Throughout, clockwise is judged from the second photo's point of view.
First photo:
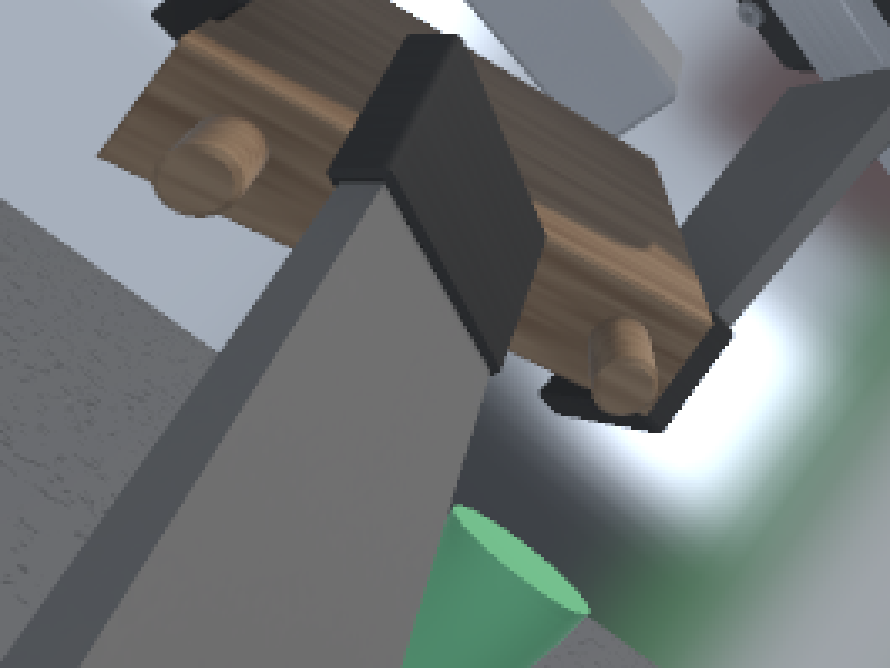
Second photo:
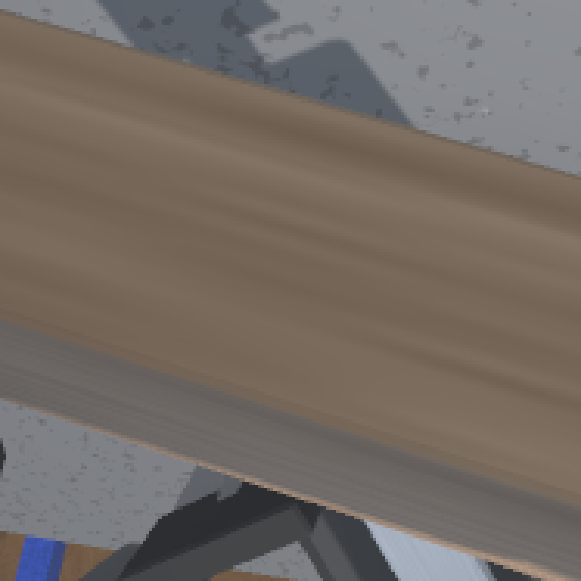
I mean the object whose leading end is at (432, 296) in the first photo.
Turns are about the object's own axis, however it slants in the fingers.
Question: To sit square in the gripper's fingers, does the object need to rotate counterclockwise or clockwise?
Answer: Counterclockwise
